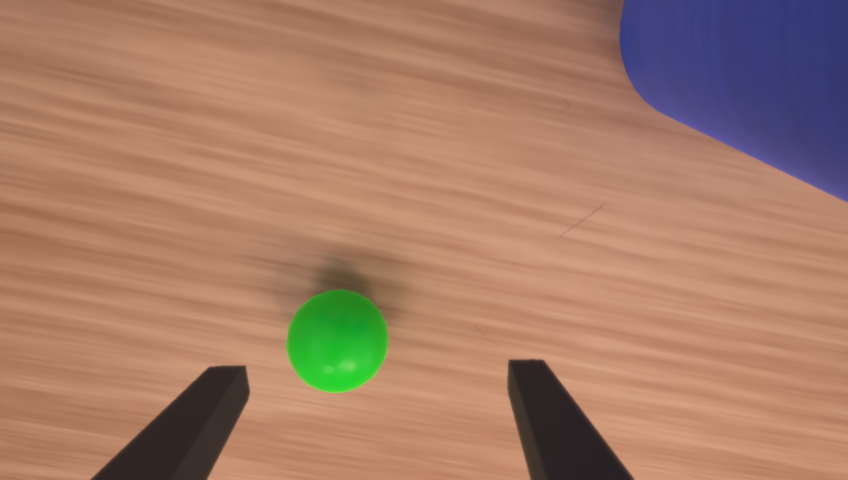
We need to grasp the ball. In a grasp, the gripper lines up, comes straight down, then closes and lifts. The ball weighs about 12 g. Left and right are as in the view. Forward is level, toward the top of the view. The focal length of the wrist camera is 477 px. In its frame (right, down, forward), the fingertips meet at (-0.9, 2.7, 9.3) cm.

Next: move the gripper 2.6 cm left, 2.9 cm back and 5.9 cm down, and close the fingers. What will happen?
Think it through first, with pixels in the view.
Open fingertips: (242, 344) and (394, 340)
Their height above the table: 1.8 cm
Way in: clear.
The fingers overlap it by 1.5 cm from their tips.
Width at the pads: 3.3 cm
Once gripped, the pads press on it about 10° from head-on.
Weight: about 12 g
Center of mass: (338, 340), 0.0 cm horizontally from the middle of where it's gripped
The pads can hold that.
Answer: It's held firmly, and lifts cleanly.

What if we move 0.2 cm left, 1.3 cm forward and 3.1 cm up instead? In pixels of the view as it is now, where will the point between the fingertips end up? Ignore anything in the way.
(340, 436)
